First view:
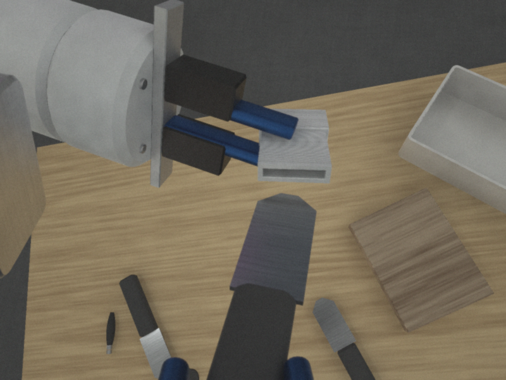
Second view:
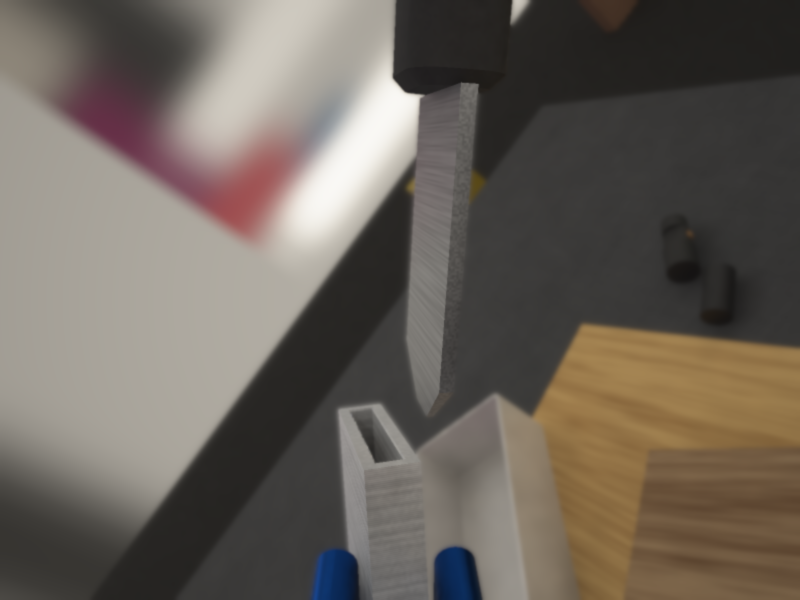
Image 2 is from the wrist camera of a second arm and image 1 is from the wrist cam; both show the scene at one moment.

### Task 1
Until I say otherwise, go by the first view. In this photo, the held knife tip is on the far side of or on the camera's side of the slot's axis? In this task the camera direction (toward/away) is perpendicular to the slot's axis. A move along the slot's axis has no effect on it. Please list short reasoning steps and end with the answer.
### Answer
The first view: leading end at (289, 195), slot at (293, 173)
The second view: leading end at (424, 407), slot at (373, 431)
Let g be the gap along the axis, d the offset away from the first view's camera, and s the offset to the right in the first view
s ≈ -2.0 mm
In the first view it looks 9.1 mm out along the axis: 0.56 g + 0.83 d + 0.01 s = 9.1
In the second view it looks 3.3 mm out along the axis: 0.94 g + 0.07 d + 0.33 s = 3.3
Solving: g = 3.6 mm, d = 8.6 mm
Answer: far side
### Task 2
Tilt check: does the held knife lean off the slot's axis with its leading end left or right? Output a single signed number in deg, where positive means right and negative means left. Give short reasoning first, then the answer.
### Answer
Leading end at (289, 195)
50 mm back along its center line: (266, 294)
If it were straight, that would be at (290, 290)
The difference has a component of 24.3 px left
At about 3.12 px/mm, that's 24.3 / 3.12 = 7.8 mm
Its tail end leans asin(7.8 / 50) = 9° that way, so its leading end points right
Answer: 9
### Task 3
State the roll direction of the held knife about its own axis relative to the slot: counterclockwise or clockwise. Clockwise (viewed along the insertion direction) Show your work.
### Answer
Across its leading end, its midline runs from (280, 193) to (298, 196)
Matched to the slot, that would run from (280, 194) to (298, 196)
So it's rolled about 2° clockwise
Answer: clockwise
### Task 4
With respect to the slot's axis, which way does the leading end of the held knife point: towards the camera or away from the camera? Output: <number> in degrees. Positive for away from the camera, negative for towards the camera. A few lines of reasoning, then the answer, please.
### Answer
Leading end at (289, 195)
50 mm back along its center line: (266, 294)
If it were straight, that would be at (290, 290)
The difference has a component of 6.5 px away from the camera
At about 2.0 px/mm, that's 6.5 / 2.0 = 3.2 mm
Its tail end leans asin(3.2 / 50) = 4° that way, so its leading end points towards the camera
Answer: -4
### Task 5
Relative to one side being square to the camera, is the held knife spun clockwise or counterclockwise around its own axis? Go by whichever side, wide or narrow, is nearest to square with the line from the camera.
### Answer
counterclockwise
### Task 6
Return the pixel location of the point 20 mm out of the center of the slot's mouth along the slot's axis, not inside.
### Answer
(294, 203)
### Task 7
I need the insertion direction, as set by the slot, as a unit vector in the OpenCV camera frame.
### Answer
[0.08, -0.59, 0.80]
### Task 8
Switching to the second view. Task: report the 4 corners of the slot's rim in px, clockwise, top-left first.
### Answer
(350, 410), (371, 407), (403, 458), (376, 462)
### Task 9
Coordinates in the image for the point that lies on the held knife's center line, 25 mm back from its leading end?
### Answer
(433, 261)
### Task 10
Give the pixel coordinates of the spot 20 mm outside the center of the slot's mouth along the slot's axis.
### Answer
(365, 314)
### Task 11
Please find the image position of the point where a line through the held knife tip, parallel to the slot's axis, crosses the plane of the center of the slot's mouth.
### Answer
(425, 427)
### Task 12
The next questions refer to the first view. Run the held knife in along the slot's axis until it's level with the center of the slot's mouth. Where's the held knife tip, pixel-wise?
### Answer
(289, 190)
